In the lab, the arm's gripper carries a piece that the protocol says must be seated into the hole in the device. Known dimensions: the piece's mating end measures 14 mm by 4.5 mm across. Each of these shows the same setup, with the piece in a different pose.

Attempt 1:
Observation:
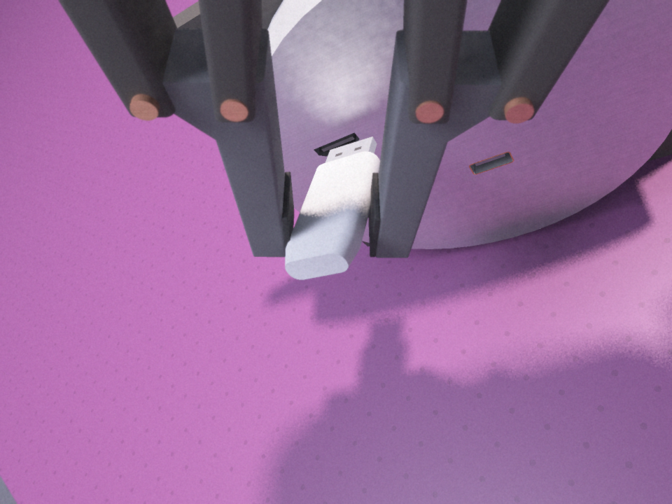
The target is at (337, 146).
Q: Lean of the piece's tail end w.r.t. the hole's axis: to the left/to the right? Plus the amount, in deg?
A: Left, 12°

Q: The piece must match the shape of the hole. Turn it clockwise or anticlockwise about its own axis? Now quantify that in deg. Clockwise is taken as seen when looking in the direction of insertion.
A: Anticlockwise, 2°

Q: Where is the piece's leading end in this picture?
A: (354, 149)

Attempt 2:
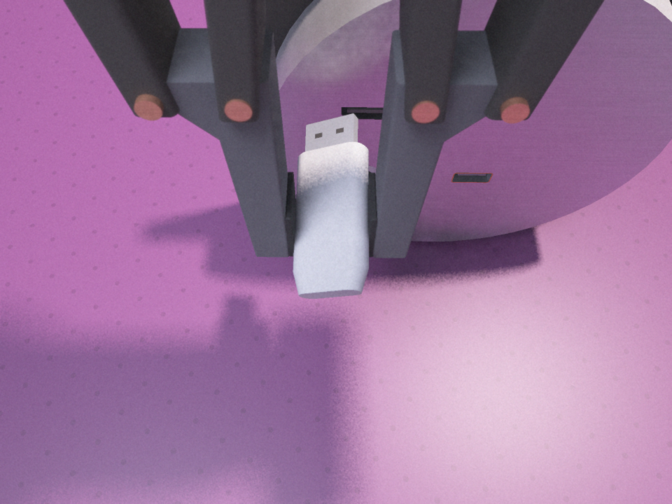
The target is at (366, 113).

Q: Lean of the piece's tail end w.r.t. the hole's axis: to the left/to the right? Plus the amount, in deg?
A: Left, 1°

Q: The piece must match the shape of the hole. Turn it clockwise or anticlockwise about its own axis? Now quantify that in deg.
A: Clockwise, 26°

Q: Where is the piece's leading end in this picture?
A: (333, 122)

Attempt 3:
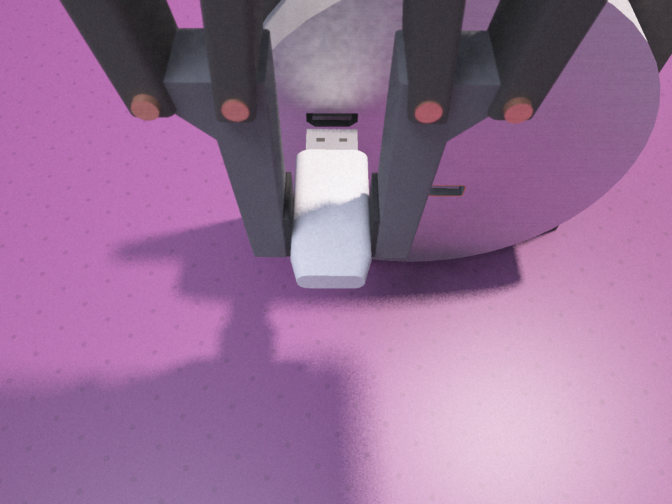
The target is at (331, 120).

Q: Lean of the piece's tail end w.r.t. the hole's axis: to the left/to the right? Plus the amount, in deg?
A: 0°

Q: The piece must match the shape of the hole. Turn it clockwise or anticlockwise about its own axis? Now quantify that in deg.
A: 0°

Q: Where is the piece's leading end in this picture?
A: (331, 134)

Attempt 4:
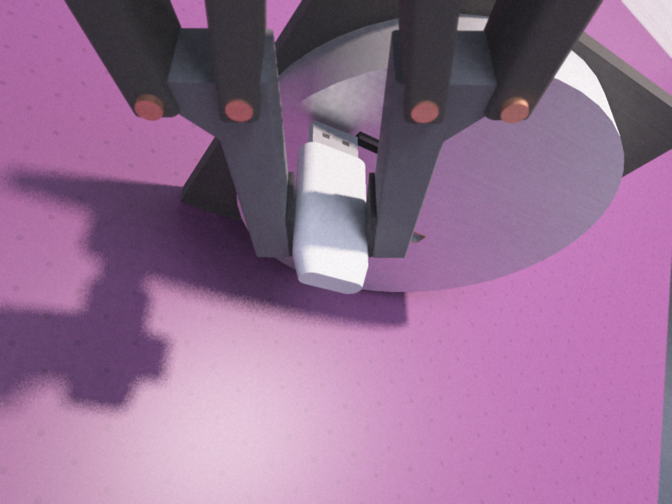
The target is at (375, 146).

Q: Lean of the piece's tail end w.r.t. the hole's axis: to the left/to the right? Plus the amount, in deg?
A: 0°

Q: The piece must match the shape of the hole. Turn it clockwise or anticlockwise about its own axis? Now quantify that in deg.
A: Clockwise, 3°

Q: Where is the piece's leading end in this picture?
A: (332, 132)

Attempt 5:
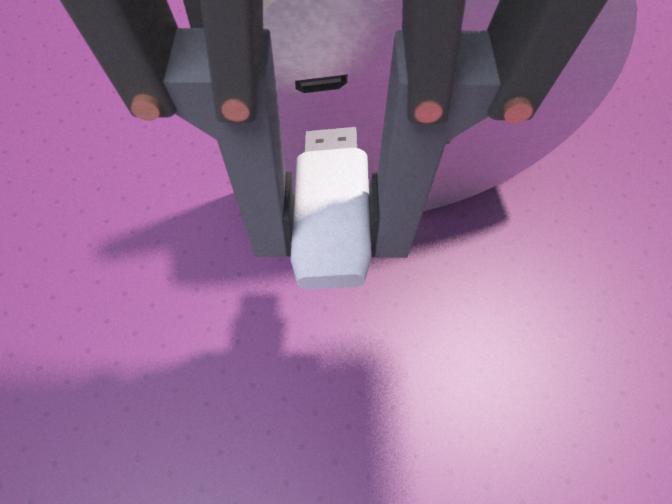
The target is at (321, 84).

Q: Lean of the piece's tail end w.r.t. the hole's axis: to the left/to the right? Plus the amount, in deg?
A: Left, 9°

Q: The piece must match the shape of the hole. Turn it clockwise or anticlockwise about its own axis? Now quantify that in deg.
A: Clockwise, 8°

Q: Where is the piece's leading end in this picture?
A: (331, 134)

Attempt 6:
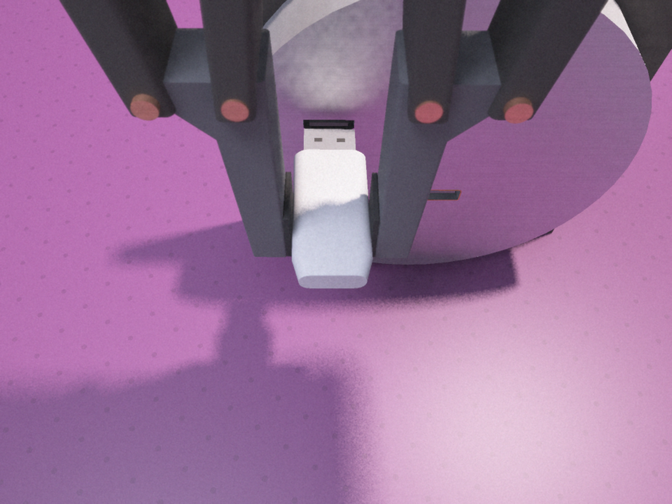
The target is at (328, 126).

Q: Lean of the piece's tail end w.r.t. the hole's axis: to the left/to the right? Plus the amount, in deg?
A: Right, 2°

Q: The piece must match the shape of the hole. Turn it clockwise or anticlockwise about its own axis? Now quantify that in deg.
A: Anticlockwise, 2°

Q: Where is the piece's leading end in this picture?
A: (329, 134)

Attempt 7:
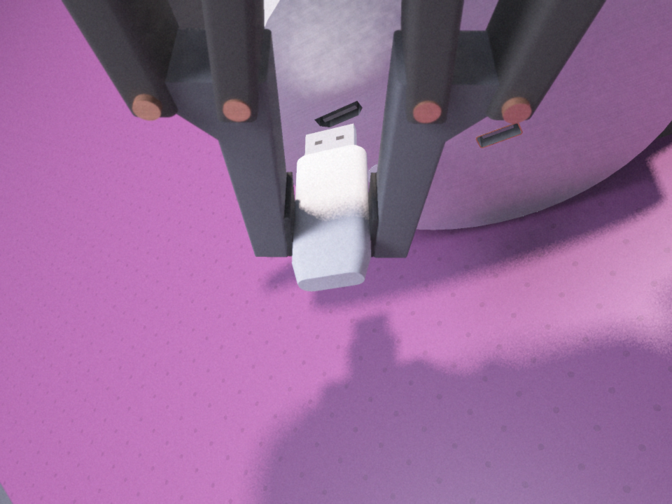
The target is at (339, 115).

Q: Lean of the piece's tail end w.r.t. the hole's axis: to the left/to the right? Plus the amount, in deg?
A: 0°

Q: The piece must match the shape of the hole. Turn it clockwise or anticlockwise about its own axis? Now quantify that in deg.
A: Anticlockwise, 12°

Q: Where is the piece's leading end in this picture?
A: (332, 134)

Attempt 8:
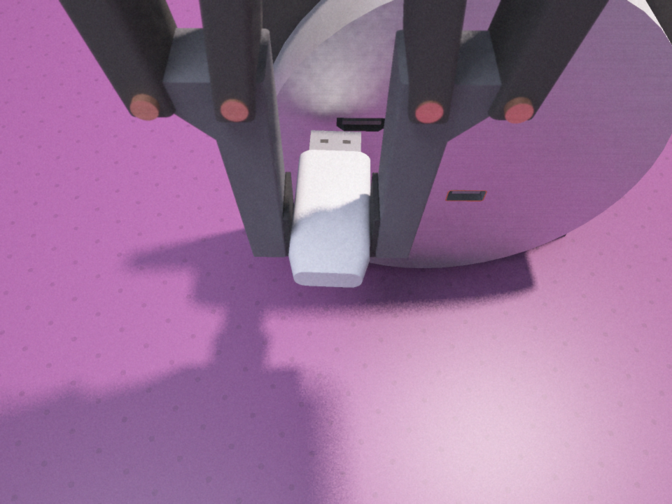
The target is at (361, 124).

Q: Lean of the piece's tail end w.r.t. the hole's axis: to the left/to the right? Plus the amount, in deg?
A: Left, 4°

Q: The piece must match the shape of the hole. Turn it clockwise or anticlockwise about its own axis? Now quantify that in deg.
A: Clockwise, 2°

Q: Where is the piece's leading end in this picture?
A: (336, 136)
